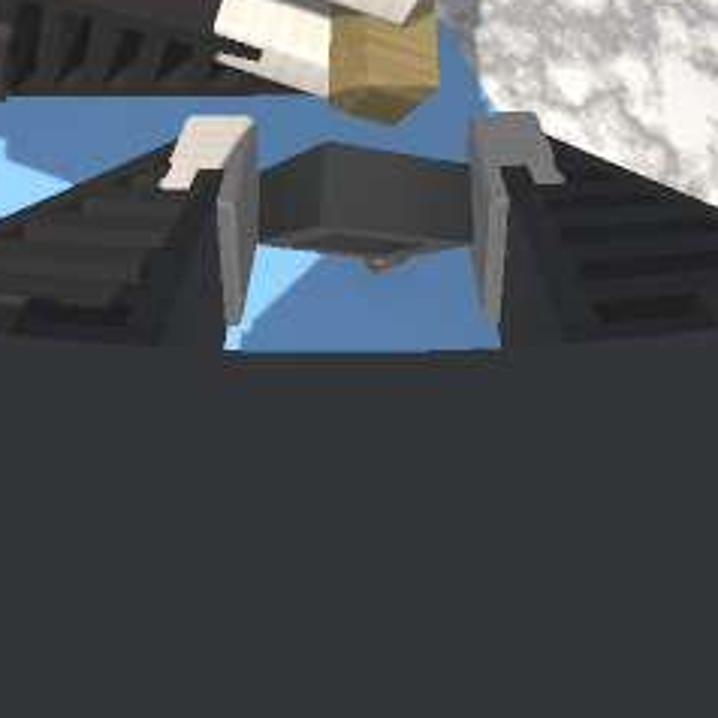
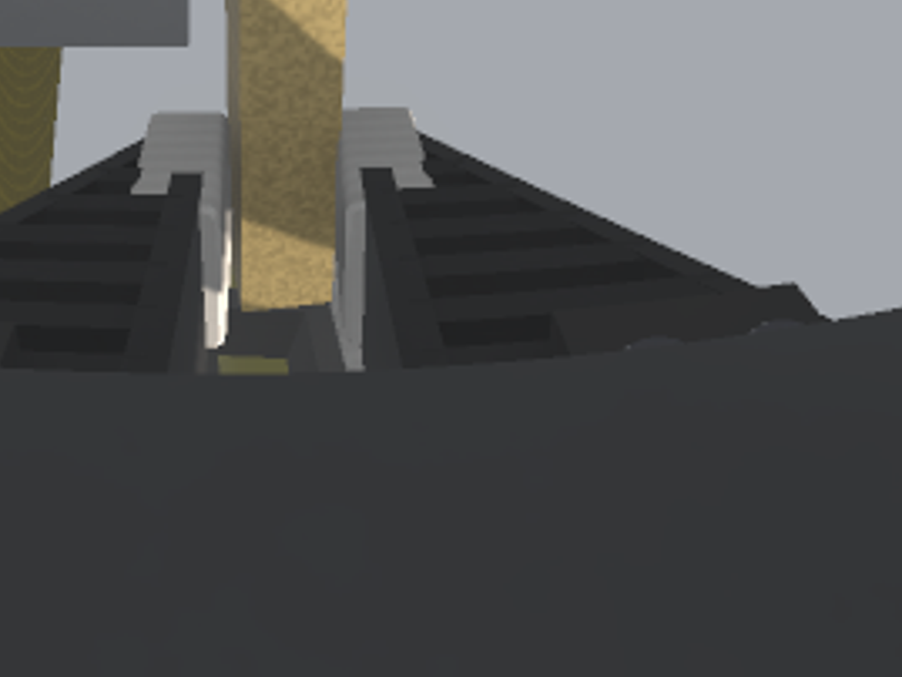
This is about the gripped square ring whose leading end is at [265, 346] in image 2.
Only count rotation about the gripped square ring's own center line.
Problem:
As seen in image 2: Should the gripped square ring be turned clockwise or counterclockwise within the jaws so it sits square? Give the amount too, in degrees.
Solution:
Clockwise, 28°
